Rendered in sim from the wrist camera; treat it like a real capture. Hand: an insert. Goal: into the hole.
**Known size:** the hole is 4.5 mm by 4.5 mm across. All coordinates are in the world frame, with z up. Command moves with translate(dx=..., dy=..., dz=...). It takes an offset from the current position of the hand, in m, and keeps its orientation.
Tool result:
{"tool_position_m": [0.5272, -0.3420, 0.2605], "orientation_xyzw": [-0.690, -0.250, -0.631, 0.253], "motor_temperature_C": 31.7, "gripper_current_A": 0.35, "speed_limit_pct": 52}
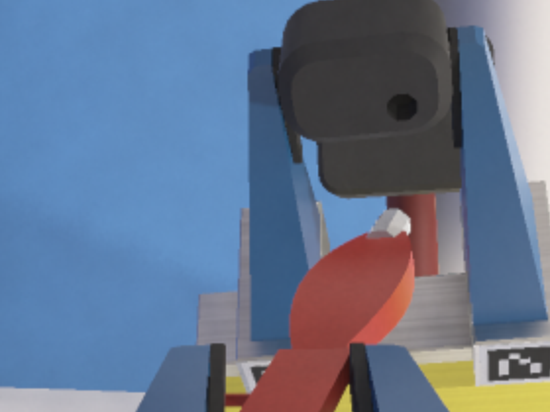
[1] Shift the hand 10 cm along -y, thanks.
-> translate(dx=0.0000, dy=-0.1000, dz=0.0000)
